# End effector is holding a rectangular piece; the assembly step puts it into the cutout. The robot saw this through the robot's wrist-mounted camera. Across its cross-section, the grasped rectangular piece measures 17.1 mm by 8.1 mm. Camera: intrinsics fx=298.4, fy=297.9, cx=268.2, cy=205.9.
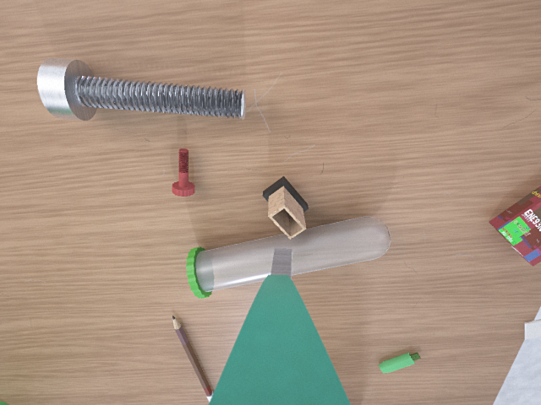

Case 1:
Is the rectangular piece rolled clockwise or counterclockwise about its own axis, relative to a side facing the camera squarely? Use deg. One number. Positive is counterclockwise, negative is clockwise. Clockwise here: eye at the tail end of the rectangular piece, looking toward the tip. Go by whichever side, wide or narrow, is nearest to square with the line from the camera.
+4
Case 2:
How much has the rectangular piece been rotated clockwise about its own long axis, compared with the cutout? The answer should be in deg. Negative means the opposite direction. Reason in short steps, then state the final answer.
Across its tip, its midline runs from (276, 262) to (290, 263)
Matched to the cutout, that would run from (278, 266) to (288, 259)
So it's rolled about 38° clockwise
Answer: +38
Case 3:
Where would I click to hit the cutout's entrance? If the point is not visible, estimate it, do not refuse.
(287, 223)
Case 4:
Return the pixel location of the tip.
(283, 263)
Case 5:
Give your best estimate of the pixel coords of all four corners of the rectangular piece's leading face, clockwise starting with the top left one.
(276, 249), (290, 249), (289, 276), (276, 276)
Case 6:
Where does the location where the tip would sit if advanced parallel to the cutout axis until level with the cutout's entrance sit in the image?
(281, 223)
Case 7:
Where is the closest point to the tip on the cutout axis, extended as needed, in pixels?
(290, 263)
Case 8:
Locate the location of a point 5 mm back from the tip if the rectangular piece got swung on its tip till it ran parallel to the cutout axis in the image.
(283, 270)
